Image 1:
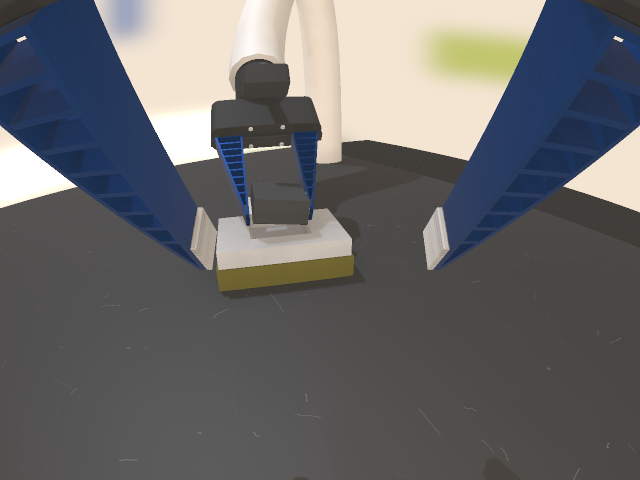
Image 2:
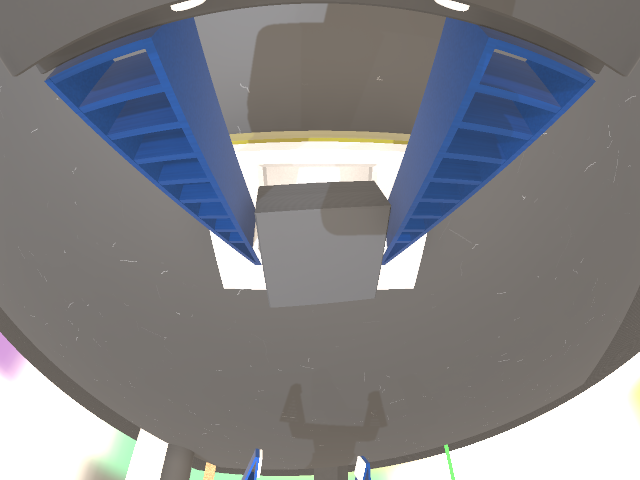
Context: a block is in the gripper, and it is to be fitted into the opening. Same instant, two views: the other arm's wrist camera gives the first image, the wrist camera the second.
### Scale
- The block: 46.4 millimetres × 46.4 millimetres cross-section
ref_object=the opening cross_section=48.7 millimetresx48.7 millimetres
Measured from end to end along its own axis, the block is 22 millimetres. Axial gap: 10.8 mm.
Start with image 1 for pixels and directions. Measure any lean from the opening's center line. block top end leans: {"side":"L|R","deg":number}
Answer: {"side":"R","deg":7}

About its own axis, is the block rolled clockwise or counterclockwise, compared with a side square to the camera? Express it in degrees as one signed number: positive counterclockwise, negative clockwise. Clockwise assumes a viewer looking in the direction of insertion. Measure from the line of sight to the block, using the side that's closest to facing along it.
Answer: 9
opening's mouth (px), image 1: (277, 224)
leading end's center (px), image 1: (277, 214)
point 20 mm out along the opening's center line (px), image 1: (276, 204)
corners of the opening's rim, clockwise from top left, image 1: (249, 218), (299, 213), (309, 232), (252, 238)
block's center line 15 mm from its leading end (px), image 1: (278, 198)
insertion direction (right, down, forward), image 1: [0.00, 0.91, 0.41]
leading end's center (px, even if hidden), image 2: (317, 230)
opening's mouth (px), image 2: (317, 217)
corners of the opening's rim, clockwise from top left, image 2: (261, 168), (373, 168), (364, 259), (270, 259)
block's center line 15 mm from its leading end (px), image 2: (321, 251)
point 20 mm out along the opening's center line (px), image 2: (317, 240)
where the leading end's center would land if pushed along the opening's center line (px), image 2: (317, 219)
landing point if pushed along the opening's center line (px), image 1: (277, 225)
